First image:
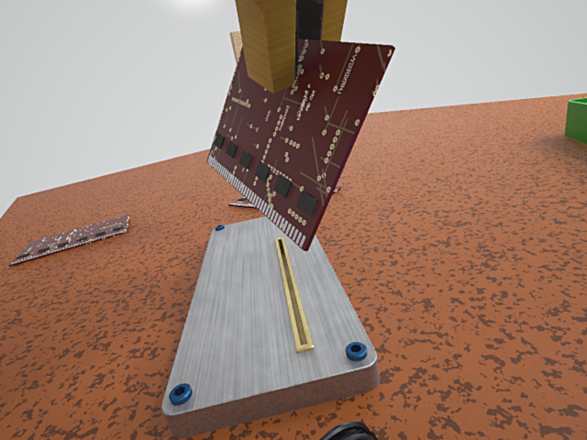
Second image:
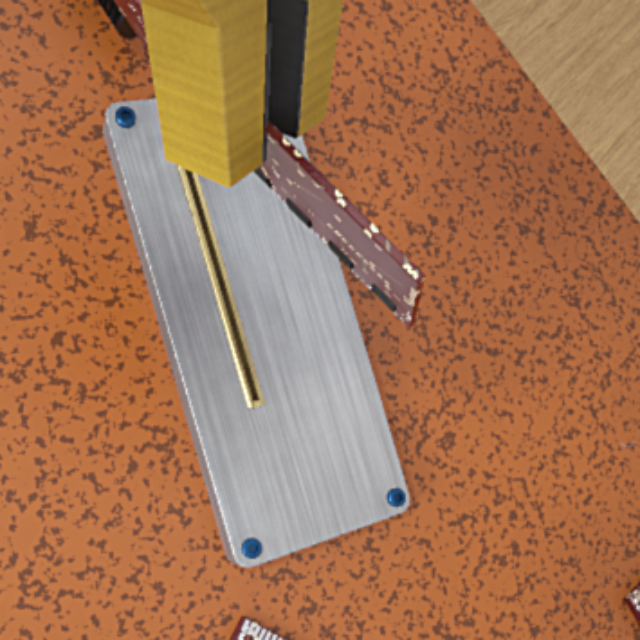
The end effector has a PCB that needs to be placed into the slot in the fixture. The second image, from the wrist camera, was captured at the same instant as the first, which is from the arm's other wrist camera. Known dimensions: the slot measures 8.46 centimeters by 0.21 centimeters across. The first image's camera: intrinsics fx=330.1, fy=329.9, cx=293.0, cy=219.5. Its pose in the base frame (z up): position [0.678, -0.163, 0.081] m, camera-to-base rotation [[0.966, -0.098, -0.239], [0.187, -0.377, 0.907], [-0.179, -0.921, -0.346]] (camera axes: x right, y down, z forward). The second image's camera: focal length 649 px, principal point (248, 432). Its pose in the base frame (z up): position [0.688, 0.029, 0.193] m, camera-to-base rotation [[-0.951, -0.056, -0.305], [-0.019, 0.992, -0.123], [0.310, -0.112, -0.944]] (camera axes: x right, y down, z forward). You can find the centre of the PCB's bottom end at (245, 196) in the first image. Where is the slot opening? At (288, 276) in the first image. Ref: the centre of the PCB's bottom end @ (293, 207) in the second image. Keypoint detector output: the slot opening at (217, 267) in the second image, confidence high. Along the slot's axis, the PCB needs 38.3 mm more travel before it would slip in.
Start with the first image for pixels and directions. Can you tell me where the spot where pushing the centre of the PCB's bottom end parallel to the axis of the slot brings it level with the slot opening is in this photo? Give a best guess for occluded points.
(265, 281)
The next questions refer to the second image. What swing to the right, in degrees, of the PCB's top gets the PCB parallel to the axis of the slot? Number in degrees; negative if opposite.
30
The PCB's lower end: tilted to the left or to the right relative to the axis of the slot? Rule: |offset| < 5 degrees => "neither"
Right
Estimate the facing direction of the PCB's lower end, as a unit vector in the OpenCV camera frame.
[0.22, -0.03, 0.98]
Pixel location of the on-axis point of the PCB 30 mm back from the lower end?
(271, 163)
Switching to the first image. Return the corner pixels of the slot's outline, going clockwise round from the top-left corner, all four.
(278, 240), (281, 239), (306, 340), (299, 341)
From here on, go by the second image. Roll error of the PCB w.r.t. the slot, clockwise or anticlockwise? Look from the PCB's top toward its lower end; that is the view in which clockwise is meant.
Anticlockwise
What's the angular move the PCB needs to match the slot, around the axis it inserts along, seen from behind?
27 degrees clockwise
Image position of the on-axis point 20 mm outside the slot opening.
(236, 241)
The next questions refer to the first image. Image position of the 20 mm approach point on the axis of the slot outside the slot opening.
(279, 234)
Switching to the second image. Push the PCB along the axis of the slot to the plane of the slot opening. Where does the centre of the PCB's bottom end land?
(246, 262)
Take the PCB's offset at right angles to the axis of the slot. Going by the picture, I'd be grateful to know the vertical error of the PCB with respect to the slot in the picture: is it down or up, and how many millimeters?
Up, 3 mm
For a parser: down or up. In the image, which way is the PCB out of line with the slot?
up
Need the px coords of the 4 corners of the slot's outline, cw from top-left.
(176, 139), (182, 138), (258, 395), (251, 396)
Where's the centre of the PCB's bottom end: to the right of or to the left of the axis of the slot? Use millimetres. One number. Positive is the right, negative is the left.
10
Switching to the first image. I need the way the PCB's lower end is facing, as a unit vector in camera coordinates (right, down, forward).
[-0.36, 0.89, 0.27]
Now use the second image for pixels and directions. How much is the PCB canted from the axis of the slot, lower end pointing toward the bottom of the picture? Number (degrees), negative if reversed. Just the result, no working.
-8
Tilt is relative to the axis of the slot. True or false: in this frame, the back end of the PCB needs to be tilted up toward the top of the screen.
True
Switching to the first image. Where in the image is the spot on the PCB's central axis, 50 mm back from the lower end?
(291, 64)
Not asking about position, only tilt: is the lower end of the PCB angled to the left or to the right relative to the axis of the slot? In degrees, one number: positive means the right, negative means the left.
-32
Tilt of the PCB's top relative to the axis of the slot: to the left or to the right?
Right
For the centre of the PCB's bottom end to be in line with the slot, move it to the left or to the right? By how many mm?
Right, 10 mm
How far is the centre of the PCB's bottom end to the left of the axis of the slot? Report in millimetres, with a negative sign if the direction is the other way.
10
